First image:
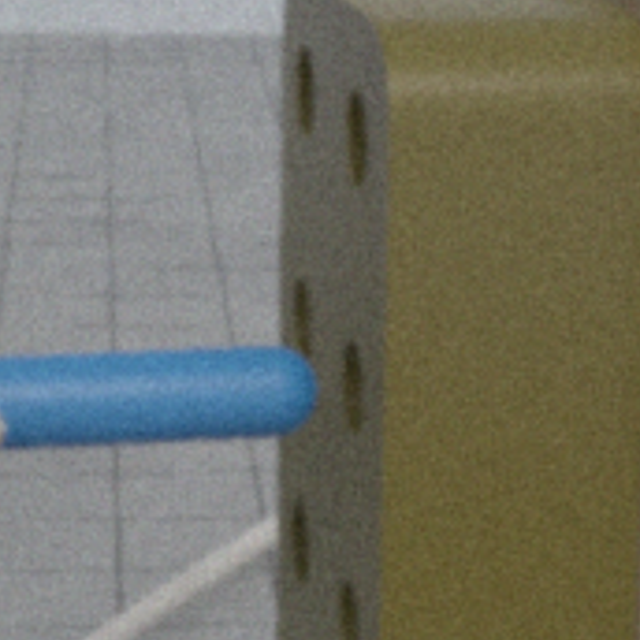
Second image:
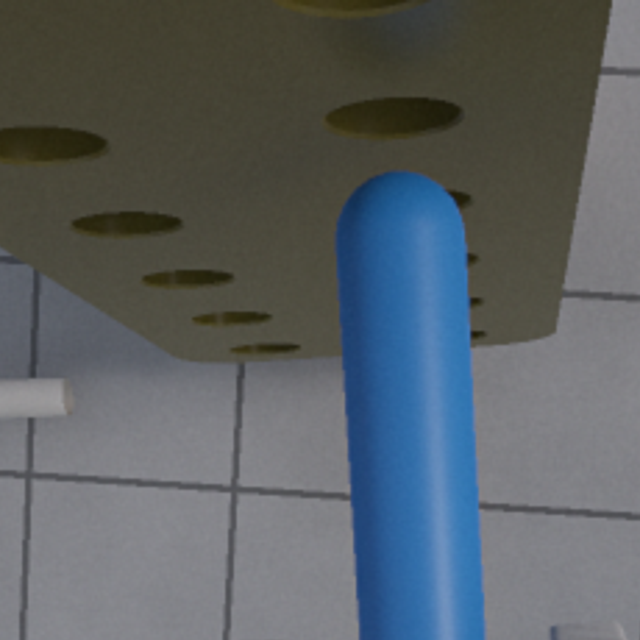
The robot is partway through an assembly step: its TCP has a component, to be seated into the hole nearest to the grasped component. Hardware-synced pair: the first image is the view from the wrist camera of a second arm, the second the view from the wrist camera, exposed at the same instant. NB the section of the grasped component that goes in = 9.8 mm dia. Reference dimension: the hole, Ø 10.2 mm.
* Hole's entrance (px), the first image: (352, 388)
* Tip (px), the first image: (315, 389)
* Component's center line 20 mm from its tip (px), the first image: (129, 397)
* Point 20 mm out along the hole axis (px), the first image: (166, 397)
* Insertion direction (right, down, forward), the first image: [0.98, -0.04, 0.22]
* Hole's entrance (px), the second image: (393, 119)
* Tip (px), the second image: (396, 174)
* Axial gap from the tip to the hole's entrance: 0.0040 m
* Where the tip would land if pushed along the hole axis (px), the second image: (393, 119)
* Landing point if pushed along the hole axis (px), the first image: (352, 387)
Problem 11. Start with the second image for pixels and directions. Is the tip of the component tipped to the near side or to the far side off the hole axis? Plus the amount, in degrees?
0°
